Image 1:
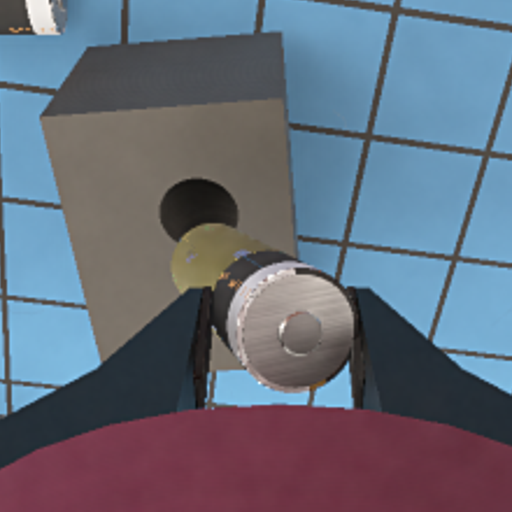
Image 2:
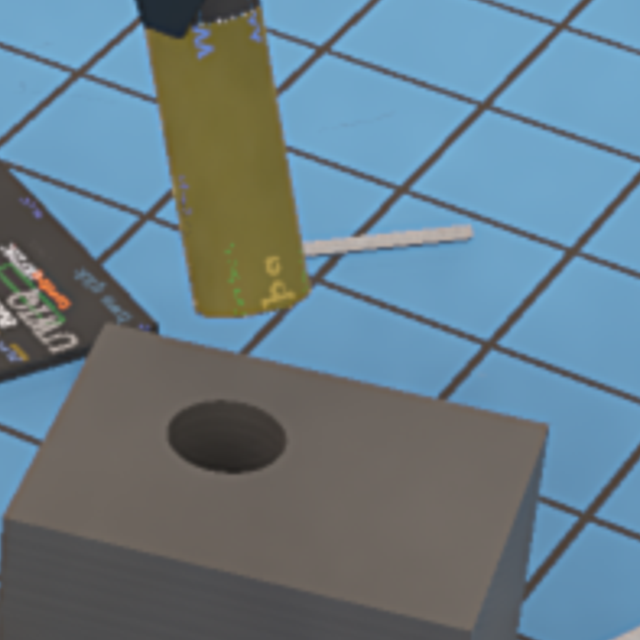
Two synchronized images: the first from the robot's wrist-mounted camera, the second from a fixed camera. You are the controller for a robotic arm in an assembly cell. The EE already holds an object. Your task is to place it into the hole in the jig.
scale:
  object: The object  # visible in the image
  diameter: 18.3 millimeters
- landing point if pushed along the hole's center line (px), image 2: (241, 420)

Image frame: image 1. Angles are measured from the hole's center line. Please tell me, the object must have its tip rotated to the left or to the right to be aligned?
To the right.

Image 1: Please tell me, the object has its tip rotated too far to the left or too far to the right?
Too far to the left.
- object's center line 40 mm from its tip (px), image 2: (208, 52)
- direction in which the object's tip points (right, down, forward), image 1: [-0.26, -0.21, 0.94]
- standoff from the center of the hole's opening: 22.9 mm
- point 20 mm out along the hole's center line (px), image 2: (236, 334)
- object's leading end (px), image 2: (253, 303)
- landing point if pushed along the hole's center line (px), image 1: (219, 217)
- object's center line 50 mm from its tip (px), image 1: (272, 311)

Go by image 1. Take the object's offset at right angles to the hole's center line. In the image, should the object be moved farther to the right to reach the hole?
No

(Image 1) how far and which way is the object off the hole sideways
4.9 mm right
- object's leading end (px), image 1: (213, 265)
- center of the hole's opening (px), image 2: (226, 436)
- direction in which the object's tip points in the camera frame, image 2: [0.19, 0.96, 0.22]
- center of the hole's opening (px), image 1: (199, 214)

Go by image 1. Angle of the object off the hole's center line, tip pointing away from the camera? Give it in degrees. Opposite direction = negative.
24

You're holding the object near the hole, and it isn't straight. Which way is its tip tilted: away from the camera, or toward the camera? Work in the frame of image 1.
away

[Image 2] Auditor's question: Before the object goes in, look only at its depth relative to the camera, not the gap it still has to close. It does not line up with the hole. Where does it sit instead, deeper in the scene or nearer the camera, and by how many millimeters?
Deeper in the scene, 4.5 mm

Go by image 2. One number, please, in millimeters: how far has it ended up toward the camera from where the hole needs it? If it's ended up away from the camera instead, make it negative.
-4.5 mm
